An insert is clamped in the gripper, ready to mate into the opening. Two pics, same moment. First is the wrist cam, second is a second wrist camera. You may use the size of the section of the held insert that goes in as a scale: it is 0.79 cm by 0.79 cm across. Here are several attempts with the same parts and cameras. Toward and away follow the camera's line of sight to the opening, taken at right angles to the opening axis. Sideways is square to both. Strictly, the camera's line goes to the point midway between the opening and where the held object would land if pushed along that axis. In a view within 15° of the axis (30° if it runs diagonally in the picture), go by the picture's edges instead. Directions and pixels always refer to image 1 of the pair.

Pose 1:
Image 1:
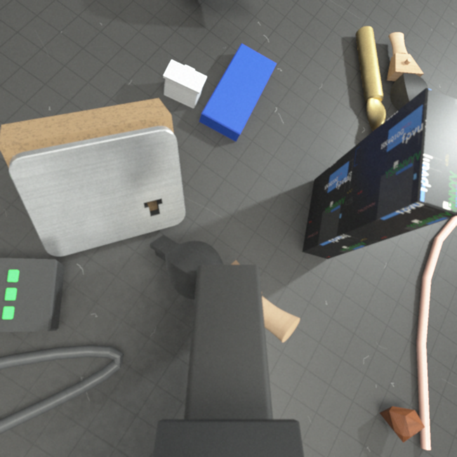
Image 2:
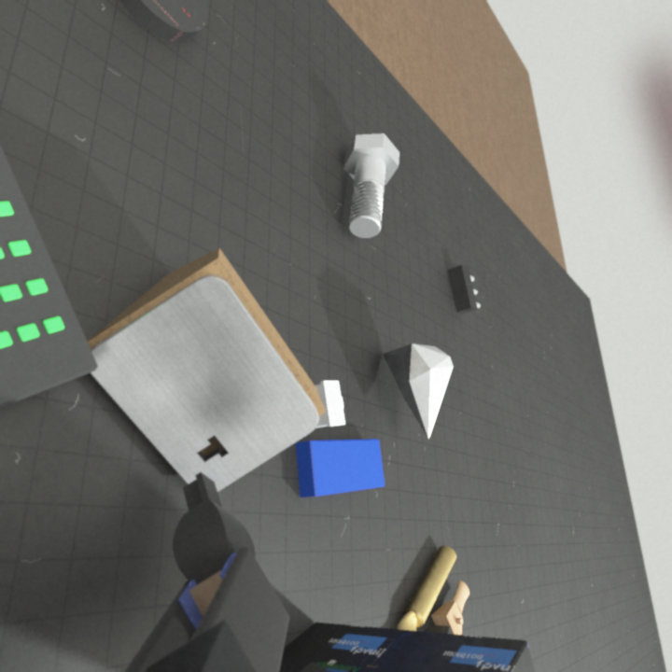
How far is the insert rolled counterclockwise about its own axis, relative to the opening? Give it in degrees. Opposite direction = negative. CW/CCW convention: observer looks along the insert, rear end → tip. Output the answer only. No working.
-1.6
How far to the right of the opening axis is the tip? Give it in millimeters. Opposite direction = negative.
-5.5
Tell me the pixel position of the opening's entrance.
(154, 208)

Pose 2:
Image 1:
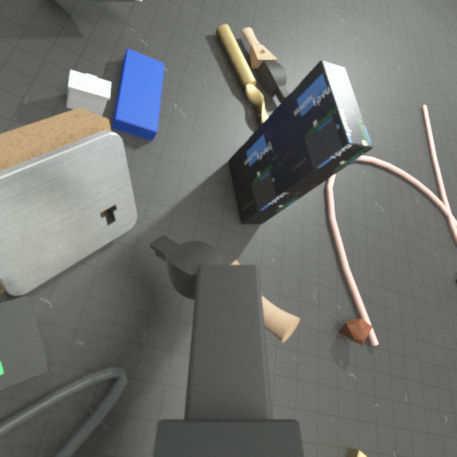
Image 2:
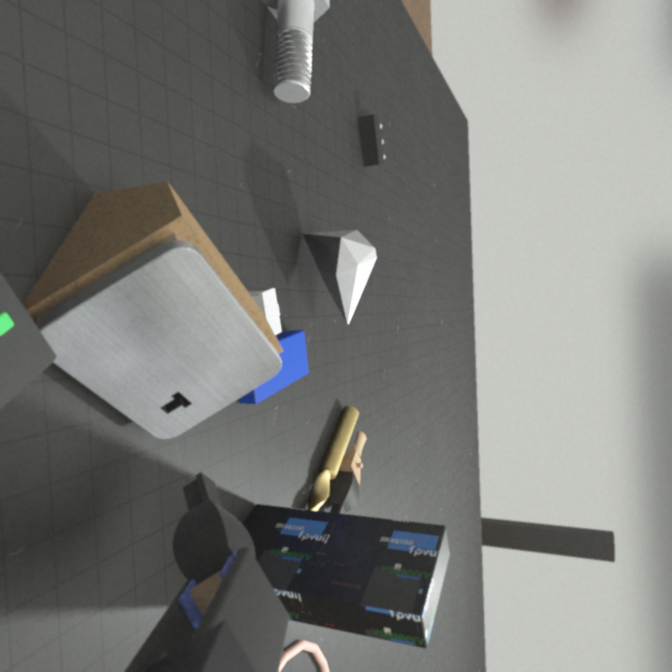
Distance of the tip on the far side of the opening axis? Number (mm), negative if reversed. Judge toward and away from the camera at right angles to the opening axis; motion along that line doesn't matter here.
0.0
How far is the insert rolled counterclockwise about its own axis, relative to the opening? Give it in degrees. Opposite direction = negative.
0.0
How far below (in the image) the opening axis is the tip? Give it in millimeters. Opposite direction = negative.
0.0
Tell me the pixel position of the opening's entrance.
(109, 216)

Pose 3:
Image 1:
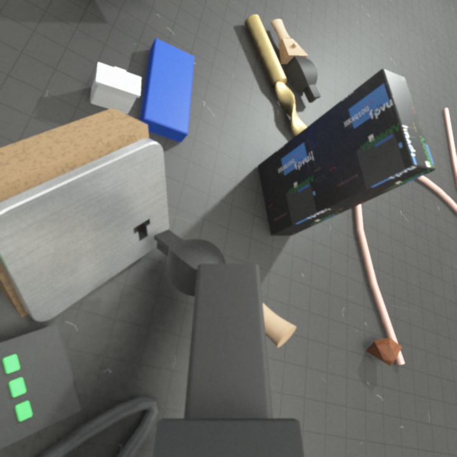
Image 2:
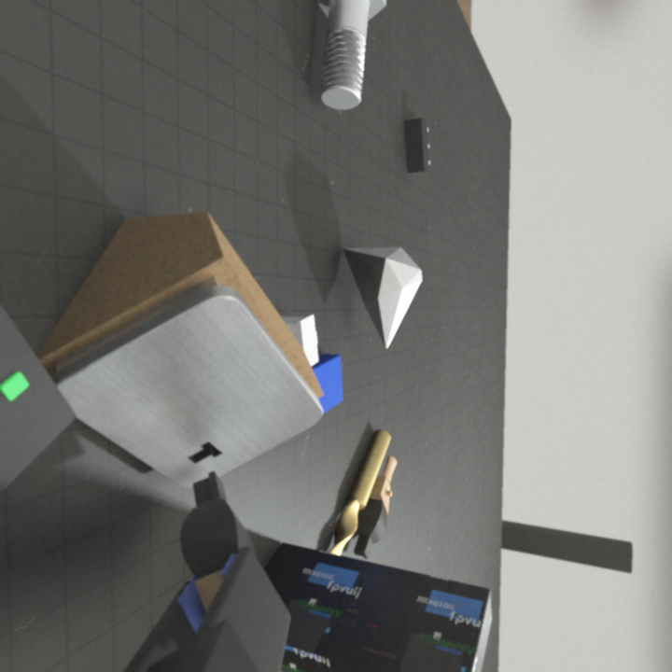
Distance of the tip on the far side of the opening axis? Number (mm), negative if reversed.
3.8
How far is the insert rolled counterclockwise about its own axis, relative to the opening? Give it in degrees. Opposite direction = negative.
-10.9
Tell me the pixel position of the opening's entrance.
(142, 231)

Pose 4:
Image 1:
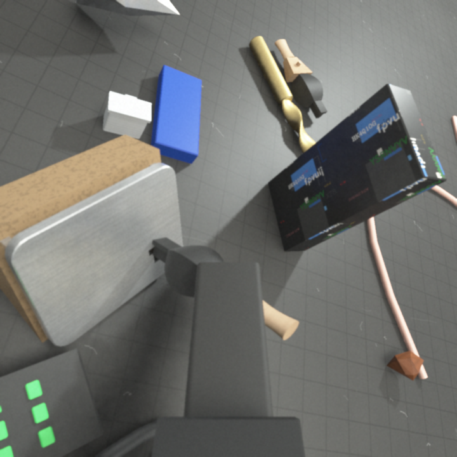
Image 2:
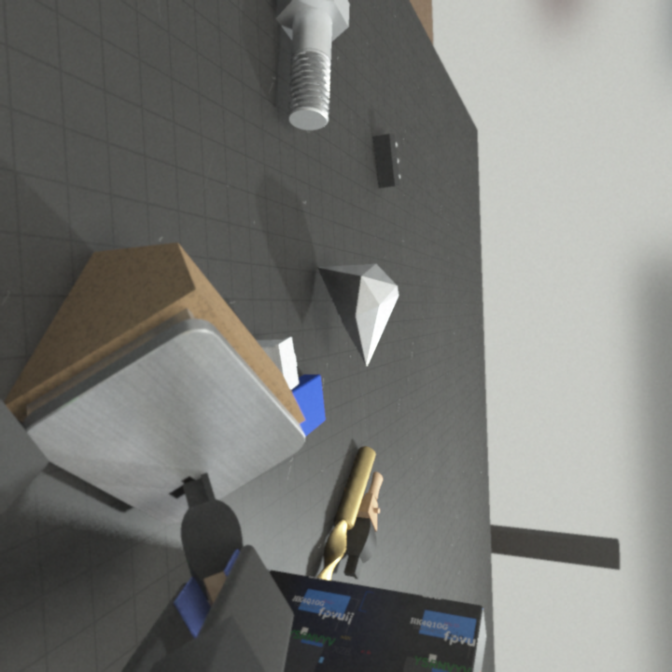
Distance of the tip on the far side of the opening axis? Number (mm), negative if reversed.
-3.0
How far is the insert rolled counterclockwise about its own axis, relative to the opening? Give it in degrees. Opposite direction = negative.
-25.0
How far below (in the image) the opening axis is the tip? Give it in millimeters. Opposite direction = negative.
-2.4
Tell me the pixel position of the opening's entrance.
(157, 252)

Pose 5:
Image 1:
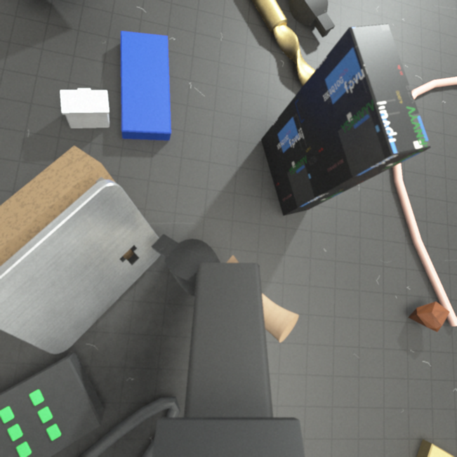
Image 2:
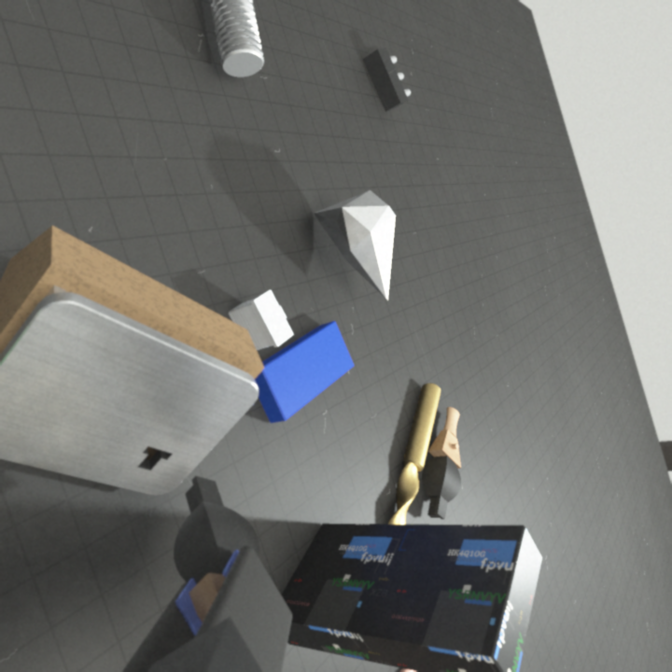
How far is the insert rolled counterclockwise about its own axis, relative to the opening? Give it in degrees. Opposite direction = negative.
-2.5
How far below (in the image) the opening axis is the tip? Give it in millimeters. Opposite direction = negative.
-12.1
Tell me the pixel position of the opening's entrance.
(131, 256)
